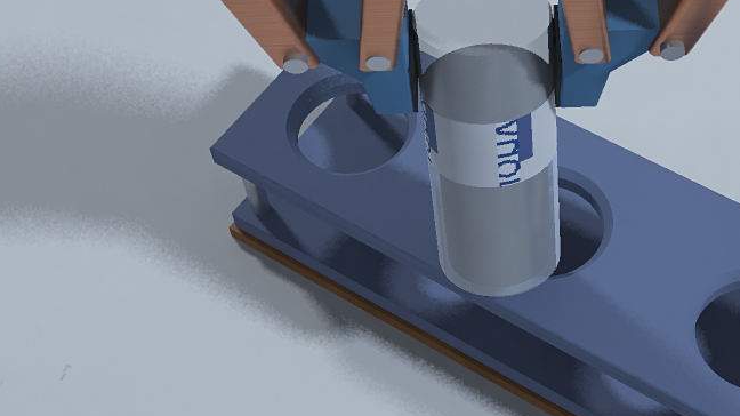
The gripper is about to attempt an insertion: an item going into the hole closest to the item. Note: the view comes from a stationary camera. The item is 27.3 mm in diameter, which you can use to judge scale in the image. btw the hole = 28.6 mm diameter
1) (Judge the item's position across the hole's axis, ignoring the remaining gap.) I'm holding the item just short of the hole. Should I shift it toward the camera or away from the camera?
I should shift it away from the camera.
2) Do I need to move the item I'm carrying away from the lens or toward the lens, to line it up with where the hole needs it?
I need to move it away from the lens.
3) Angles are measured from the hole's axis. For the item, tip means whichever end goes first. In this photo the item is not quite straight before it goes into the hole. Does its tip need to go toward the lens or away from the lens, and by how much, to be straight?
Away from the lens, 14°
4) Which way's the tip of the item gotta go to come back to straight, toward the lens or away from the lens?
Away
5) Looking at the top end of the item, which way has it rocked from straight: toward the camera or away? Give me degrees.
Away from the camera, 14°
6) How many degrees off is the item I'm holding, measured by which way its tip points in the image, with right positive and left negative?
2°
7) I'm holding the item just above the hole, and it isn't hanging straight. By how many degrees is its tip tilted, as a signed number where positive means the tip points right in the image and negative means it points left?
2°
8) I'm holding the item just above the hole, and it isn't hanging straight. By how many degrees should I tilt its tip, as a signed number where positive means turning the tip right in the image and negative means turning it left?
-2°
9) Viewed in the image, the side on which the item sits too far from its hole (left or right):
Left
